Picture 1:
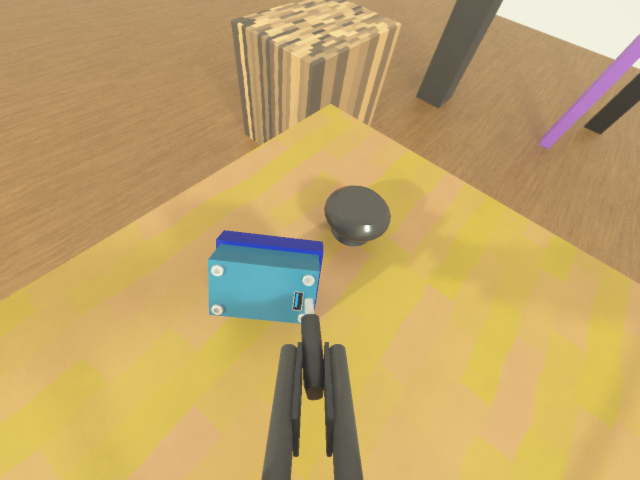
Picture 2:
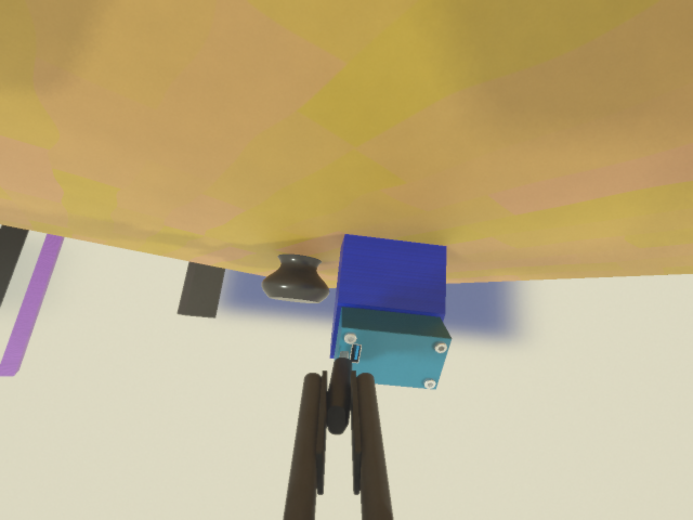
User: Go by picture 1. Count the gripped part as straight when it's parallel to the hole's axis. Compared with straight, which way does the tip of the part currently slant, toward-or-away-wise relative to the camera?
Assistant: Toward the camera
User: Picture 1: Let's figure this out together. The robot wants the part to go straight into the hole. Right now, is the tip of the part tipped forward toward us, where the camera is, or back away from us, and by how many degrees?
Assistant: Forward toward us, 14 degrees.
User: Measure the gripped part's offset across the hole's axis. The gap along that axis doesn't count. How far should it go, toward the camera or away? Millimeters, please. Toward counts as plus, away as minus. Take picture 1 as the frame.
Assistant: -1.3 mm
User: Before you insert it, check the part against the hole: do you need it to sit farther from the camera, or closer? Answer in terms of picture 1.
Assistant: Farther
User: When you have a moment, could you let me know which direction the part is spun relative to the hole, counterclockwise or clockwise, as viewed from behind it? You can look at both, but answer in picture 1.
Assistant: Counterclockwise
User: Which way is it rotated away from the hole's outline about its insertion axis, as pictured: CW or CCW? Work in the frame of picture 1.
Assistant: CCW
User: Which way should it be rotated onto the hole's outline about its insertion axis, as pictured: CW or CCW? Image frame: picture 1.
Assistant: CW
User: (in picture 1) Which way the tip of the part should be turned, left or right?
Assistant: It should be turned to the right.
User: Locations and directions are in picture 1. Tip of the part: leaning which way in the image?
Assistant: Left
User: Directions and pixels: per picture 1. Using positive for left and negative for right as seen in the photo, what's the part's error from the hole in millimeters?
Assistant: -6.2 mm
